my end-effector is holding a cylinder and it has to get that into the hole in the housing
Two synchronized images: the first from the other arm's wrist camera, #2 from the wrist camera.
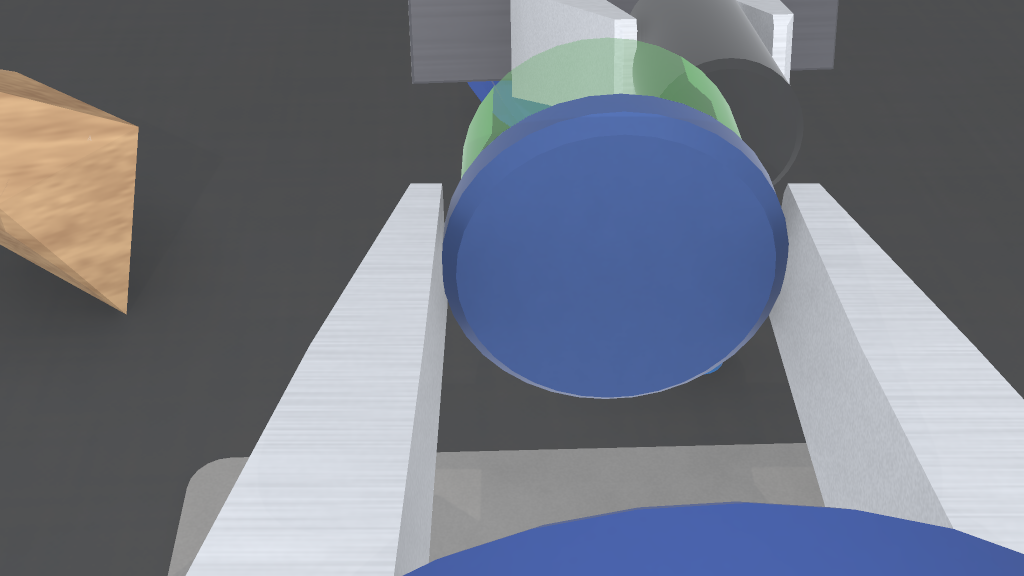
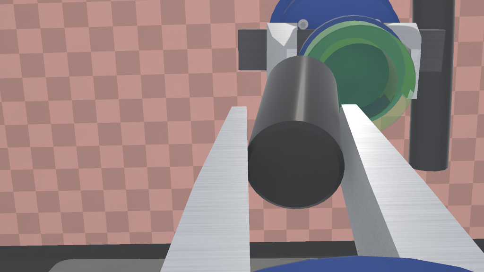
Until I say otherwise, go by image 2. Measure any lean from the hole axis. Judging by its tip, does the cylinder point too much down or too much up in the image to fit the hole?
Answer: up
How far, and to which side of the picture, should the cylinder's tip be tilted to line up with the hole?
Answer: 2° to the left
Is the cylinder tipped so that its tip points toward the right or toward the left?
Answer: Its tip points toward the right.
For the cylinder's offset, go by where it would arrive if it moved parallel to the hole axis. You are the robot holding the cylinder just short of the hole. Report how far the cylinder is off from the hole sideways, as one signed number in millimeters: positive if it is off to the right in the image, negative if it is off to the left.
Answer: -18.0 mm
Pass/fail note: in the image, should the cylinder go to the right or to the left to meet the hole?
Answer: To the right
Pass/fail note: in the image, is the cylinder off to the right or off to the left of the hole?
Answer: Off to the left
